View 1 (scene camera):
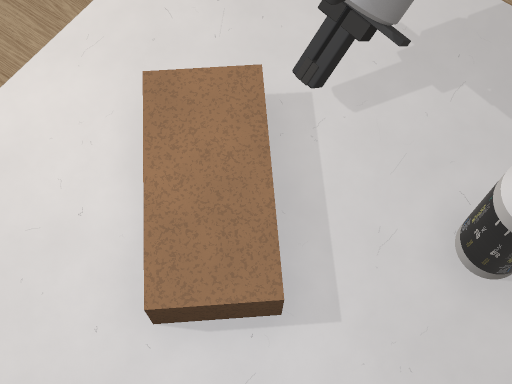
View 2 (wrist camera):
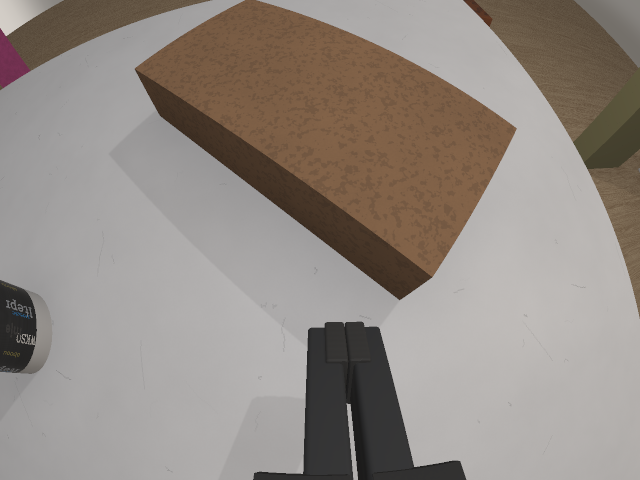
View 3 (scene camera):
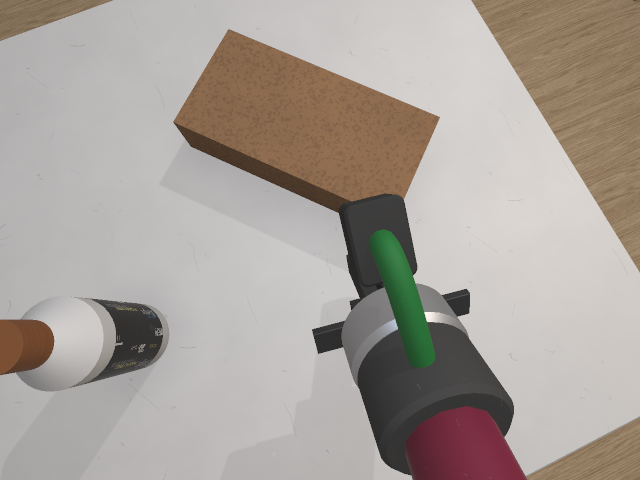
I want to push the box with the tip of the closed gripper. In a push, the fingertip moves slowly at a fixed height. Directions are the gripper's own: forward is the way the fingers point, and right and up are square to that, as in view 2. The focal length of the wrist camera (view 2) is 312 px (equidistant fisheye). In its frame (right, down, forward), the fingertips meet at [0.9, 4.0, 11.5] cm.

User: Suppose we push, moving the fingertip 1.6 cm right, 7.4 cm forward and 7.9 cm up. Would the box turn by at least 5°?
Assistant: Yes

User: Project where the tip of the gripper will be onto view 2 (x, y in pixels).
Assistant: [367, 122]

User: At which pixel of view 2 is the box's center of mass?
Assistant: [308, 107]

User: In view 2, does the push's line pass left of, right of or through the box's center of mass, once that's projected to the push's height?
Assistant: Right of it

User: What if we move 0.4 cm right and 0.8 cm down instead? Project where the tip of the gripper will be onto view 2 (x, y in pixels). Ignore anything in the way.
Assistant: [352, 360]

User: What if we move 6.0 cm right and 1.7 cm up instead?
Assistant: [494, 302]

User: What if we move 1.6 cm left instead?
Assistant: [300, 345]

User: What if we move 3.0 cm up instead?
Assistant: [346, 278]

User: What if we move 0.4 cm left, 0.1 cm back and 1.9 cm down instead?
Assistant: [330, 381]

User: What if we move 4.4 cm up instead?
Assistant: [348, 237]
